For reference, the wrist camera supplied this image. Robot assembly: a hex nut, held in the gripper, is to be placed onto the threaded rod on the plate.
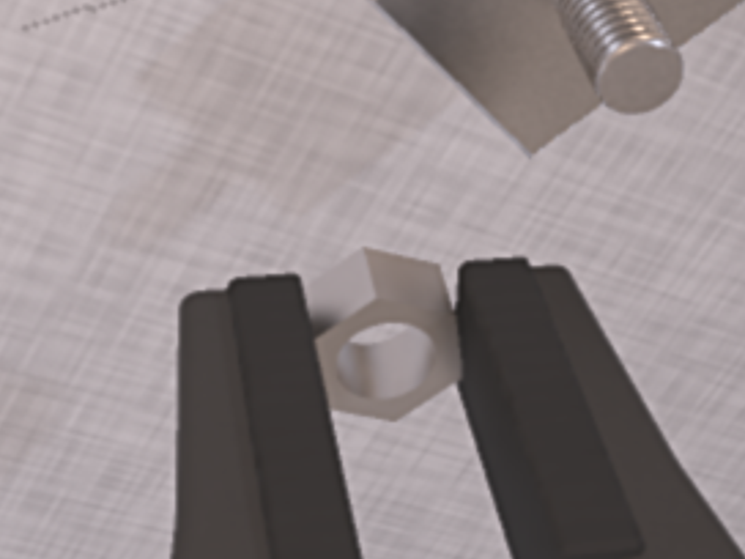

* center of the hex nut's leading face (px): (372, 306)
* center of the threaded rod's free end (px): (640, 79)
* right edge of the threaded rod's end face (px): (683, 63)
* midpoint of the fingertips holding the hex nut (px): (376, 320)
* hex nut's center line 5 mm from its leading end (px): (382, 346)
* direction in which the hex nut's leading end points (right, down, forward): [-0.14, -0.50, 0.85]
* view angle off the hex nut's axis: 43.8 deg
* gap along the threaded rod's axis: 1.4 mm
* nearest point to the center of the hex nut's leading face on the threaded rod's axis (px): (646, 89)
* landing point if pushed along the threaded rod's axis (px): (369, 295)

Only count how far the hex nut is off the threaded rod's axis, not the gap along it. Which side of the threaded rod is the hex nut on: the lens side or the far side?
the far side
